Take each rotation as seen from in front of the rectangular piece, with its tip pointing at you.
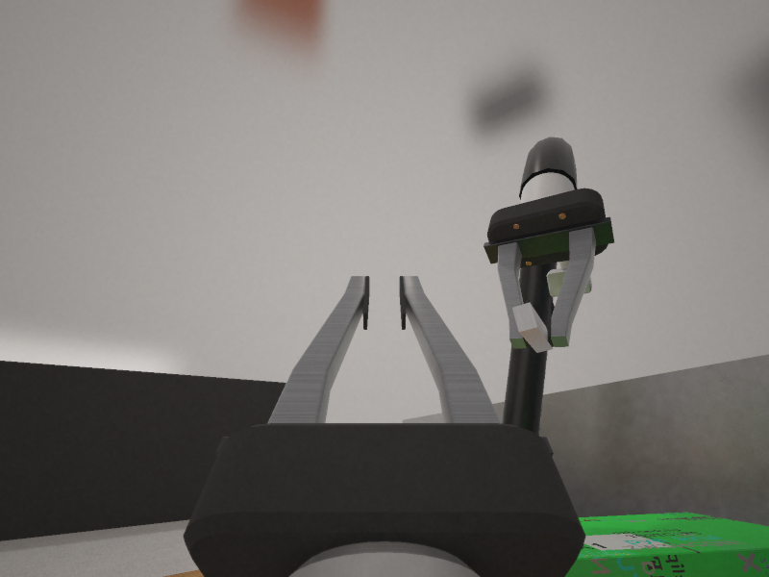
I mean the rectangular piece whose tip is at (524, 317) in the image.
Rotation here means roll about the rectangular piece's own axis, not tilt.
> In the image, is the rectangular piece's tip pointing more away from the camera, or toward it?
Toward

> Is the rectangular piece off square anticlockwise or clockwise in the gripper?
Anticlockwise
